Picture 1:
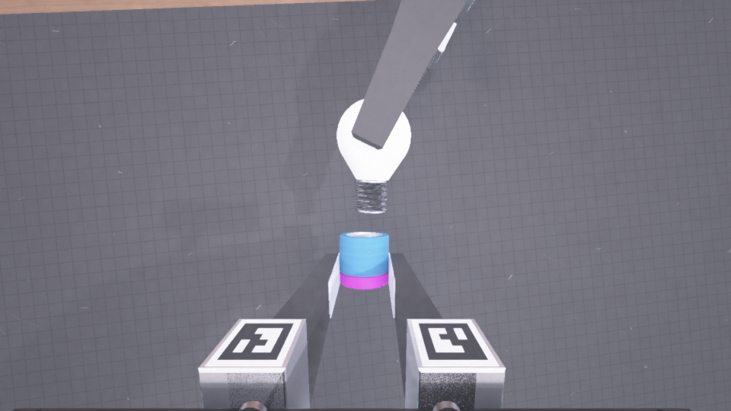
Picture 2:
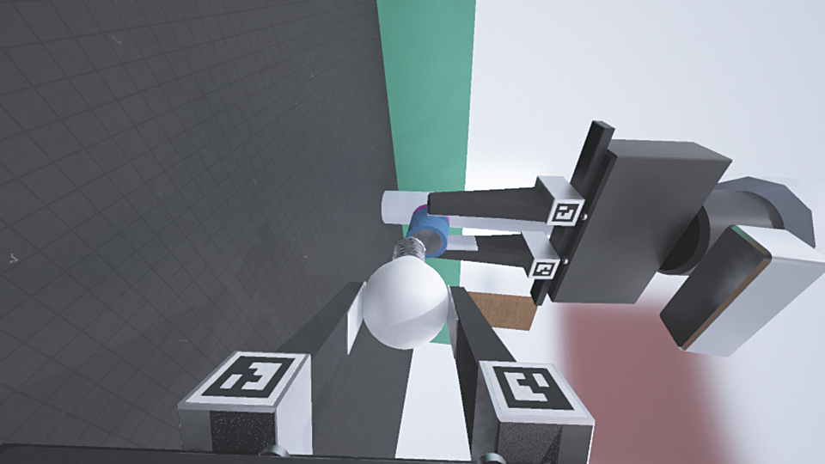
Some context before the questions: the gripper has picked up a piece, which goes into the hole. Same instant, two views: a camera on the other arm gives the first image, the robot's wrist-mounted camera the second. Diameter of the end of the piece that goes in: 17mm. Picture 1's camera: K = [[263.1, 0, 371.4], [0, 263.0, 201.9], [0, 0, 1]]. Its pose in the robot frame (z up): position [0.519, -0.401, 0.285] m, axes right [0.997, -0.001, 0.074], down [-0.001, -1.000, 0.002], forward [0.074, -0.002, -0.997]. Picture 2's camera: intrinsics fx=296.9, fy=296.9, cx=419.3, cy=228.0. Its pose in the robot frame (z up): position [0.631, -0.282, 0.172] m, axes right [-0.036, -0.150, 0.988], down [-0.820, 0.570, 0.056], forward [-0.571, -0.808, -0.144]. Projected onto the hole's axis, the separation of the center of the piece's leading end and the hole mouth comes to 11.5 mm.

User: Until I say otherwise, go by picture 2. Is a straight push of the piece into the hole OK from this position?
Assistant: No. Tilt the piece's back end 6.5 degrees to the left and 3.2 degrees away from the viewer, pivoting on its leading end. Shift the piece 8.3 mm to the right and 2.2 mm away from the viewer. Then push it straight in.
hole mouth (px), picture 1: (364, 234)
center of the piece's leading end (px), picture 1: (370, 211)
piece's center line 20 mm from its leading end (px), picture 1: (372, 173)
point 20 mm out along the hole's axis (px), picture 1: (364, 195)
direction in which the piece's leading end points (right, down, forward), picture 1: [-0.04, 0.99, 0.13]
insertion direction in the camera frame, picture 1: [0.00, 1.00, 0.01]
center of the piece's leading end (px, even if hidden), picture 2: (409, 248)
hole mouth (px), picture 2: (426, 242)
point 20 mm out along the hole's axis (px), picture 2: (421, 265)
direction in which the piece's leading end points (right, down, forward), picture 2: [0.02, -0.55, 0.84]
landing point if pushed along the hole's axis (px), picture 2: (413, 236)
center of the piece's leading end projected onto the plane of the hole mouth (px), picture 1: (370, 232)

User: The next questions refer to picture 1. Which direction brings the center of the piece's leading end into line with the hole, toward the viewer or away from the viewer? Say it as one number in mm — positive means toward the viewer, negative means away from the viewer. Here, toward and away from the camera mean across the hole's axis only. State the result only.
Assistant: 7.8

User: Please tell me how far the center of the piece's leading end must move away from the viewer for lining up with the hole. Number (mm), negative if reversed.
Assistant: -7.8
